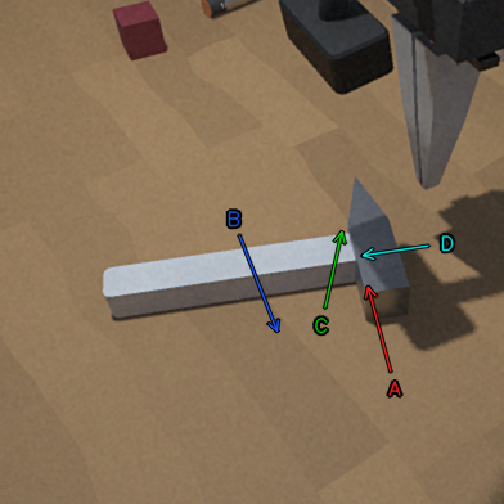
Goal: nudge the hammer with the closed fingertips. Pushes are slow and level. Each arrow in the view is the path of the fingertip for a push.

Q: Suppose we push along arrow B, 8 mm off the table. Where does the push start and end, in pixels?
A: From (239, 235) to (277, 331)

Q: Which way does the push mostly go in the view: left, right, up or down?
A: down

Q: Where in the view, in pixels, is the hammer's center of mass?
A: (361, 256)

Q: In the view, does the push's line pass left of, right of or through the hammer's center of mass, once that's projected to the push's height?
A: Left of it

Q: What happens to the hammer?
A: It slides, and turns counterclockwise by about 45° (seen from above).
